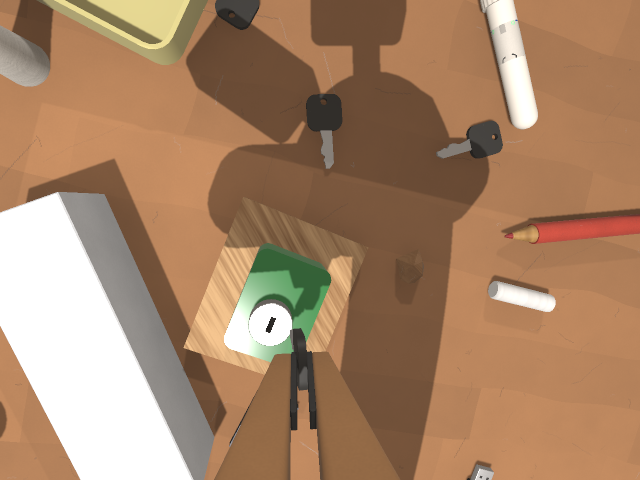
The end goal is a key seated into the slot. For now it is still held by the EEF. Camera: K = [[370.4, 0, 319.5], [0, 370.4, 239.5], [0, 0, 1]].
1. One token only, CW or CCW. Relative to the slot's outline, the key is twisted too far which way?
CCW

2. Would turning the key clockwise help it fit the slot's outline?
Yes.

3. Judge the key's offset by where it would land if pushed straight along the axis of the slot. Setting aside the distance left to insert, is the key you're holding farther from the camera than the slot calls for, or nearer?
Farther

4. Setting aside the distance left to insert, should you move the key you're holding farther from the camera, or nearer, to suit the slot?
Nearer

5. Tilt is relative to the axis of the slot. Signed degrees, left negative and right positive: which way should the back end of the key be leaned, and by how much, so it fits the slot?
-3°

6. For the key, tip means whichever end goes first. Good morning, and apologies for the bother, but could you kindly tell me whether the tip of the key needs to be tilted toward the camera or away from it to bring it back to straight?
Toward

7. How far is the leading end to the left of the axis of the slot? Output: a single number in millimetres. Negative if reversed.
-10.4

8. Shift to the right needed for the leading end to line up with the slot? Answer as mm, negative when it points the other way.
-10.4

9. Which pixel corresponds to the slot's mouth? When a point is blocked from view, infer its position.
(270, 324)

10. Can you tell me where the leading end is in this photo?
(292, 335)

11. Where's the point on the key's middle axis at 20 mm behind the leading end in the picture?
(296, 347)

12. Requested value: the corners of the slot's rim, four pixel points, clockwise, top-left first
(271, 316), (276, 318), (270, 333), (264, 331)

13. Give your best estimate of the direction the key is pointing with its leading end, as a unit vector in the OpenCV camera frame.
[-0.17, -0.02, 0.99]

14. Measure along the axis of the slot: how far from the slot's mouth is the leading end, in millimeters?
6.7 mm

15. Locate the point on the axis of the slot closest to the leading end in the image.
(270, 329)

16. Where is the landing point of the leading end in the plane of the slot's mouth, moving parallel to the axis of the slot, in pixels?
(291, 330)

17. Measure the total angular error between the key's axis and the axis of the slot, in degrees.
5

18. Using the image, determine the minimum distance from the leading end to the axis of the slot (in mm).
11.1
